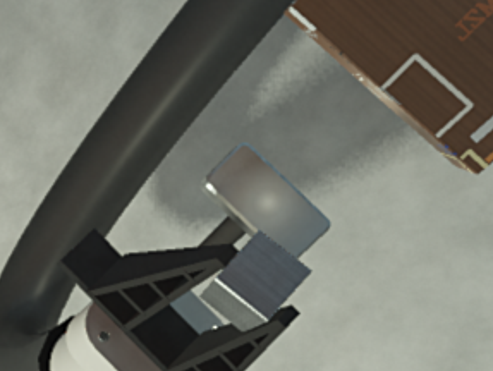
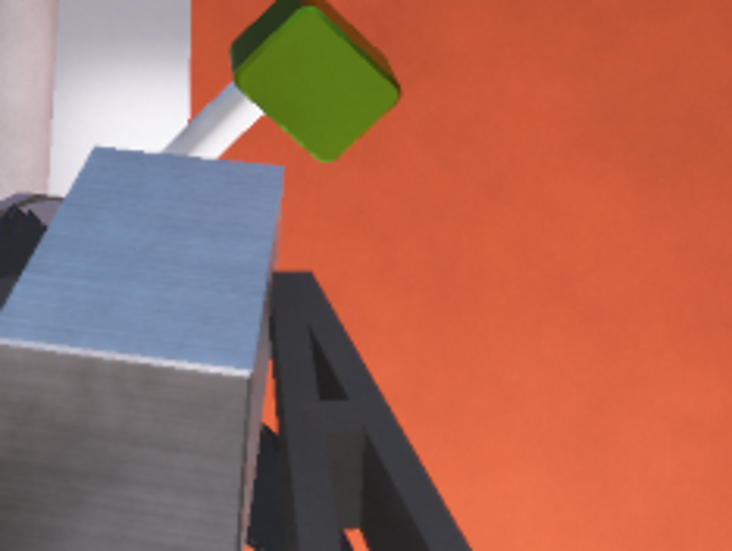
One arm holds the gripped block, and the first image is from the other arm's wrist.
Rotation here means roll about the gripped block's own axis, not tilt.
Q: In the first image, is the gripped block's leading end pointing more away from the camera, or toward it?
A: Toward

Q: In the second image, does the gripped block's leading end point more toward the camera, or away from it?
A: Away

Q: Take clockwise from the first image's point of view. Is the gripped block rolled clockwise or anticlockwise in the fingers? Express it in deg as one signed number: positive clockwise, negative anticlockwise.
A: -4.9
